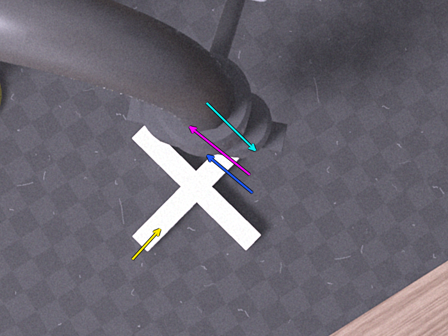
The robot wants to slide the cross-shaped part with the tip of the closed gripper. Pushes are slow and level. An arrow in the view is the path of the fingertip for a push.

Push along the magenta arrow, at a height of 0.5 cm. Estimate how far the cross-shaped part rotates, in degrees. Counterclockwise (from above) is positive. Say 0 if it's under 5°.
44
